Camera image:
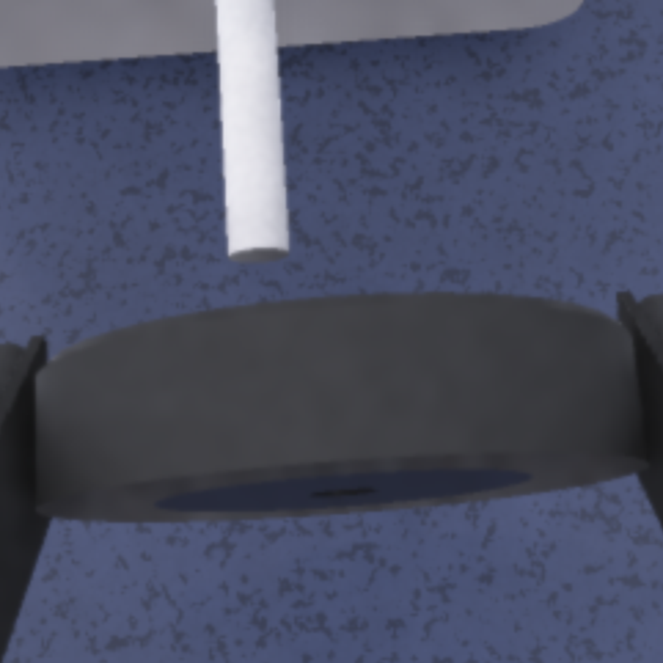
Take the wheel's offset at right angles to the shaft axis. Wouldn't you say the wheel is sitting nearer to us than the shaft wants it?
No
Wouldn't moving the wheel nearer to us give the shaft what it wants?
Yes
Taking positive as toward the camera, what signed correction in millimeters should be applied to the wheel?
+2.2 mm
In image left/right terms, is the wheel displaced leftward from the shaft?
No
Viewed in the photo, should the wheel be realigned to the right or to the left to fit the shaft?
Left
